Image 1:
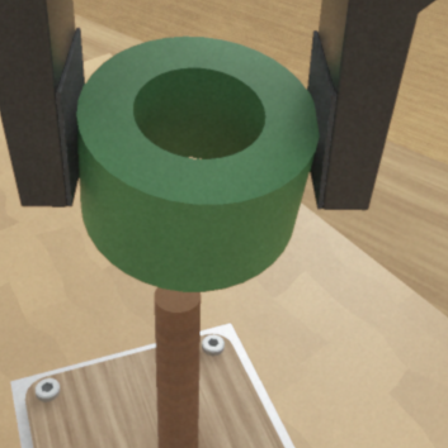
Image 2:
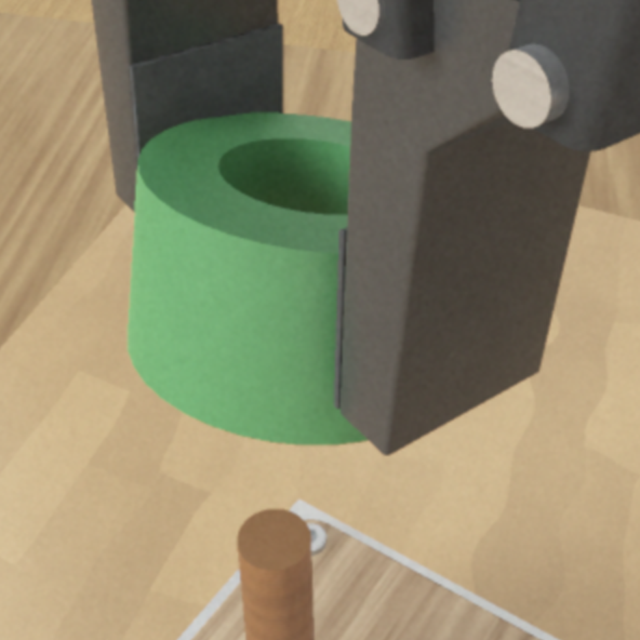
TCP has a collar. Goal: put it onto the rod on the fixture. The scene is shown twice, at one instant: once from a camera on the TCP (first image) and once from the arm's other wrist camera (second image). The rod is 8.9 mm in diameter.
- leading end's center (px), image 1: (189, 200)
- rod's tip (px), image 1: (177, 295)
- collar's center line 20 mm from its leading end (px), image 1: (199, 114)
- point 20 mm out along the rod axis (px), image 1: (177, 211)
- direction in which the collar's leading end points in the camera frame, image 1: [-0.09, 0.73, 0.68]
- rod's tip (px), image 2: (274, 538)
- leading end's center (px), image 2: (291, 346)
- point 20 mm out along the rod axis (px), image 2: (266, 420)
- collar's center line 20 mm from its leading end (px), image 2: (312, 180)
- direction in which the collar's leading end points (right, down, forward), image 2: [-0.12, 0.92, 0.38]
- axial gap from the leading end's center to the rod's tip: 2.64 cm
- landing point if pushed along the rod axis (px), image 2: (298, 506)
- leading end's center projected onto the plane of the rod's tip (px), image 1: (188, 315)

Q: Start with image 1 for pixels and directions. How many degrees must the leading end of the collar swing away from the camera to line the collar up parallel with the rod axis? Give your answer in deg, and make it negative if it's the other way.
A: -13

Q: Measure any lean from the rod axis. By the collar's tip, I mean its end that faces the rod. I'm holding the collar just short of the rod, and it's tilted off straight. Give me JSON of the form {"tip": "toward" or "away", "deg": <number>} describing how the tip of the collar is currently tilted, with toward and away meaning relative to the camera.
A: {"tip": "away", "deg": 13}

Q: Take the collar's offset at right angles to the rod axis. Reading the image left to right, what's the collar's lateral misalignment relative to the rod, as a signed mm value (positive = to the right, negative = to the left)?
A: +2.1 mm

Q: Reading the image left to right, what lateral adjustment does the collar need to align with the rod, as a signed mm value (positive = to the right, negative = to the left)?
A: -2.1 mm

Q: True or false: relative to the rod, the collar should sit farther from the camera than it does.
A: True

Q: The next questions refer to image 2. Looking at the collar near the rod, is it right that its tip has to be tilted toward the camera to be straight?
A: No
